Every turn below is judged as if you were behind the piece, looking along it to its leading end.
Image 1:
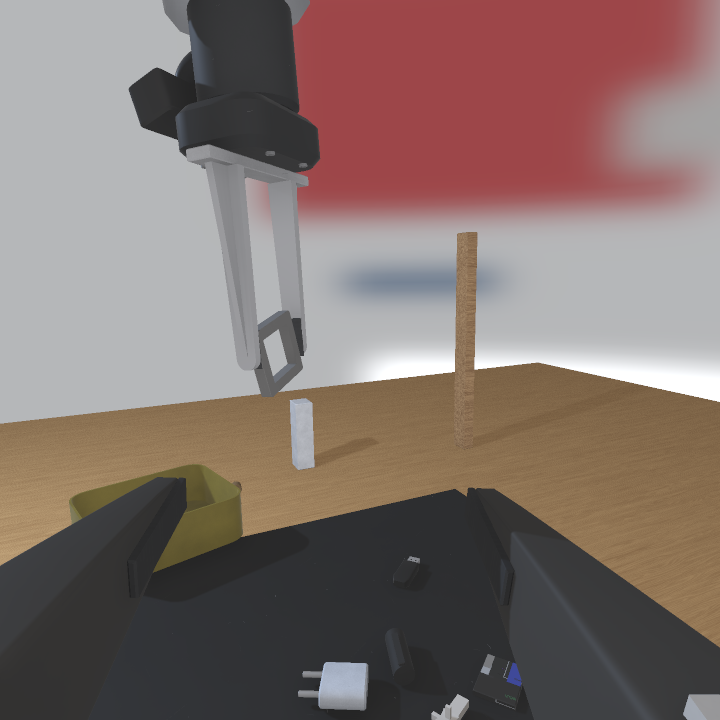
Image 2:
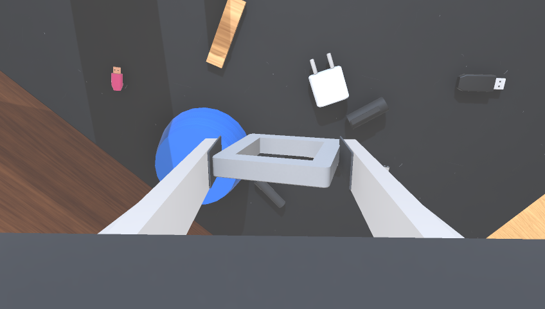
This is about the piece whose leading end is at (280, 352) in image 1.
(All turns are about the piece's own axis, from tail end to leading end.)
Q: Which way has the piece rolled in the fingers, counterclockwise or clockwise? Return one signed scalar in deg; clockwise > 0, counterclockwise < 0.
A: +15
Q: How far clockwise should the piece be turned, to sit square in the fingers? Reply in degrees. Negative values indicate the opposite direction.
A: -15
